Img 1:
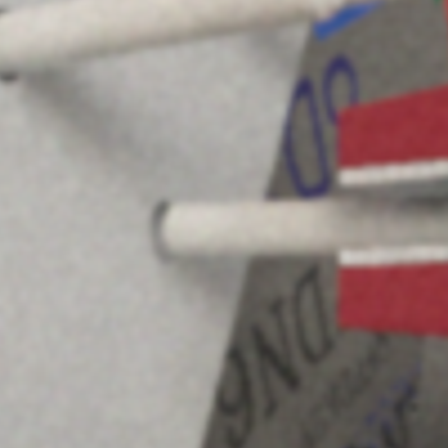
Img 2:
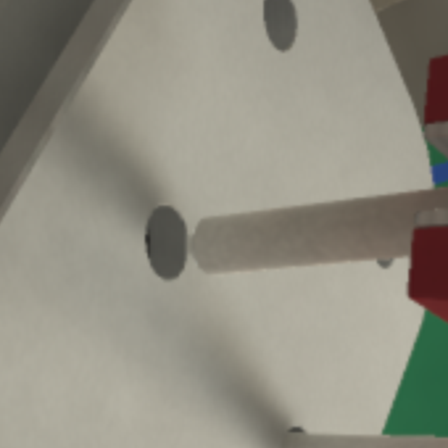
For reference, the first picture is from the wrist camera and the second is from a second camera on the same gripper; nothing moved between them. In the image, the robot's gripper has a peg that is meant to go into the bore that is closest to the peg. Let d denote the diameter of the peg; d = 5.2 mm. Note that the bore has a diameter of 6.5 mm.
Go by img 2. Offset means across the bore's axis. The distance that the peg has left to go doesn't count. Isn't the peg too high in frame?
No

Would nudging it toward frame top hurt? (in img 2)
No

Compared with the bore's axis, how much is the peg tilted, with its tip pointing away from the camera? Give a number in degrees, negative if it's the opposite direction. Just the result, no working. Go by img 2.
-1

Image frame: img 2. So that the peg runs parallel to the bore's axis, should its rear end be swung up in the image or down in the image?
down

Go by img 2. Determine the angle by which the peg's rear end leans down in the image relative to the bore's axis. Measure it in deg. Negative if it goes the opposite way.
-2

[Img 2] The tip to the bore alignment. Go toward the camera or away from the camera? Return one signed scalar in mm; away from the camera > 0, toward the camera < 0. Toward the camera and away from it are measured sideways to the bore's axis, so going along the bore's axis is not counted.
-2.3
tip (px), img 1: (170, 230)
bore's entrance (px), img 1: (166, 232)
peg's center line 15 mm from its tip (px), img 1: (304, 227)
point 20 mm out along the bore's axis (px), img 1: (343, 219)
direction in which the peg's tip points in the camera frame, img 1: [-0.80, -0.04, 0.60]
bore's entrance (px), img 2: (167, 241)
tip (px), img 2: (200, 247)
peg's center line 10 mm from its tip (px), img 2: (302, 236)
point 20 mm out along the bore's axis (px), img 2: (378, 228)
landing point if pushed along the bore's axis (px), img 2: (182, 248)
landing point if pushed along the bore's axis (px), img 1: (154, 231)
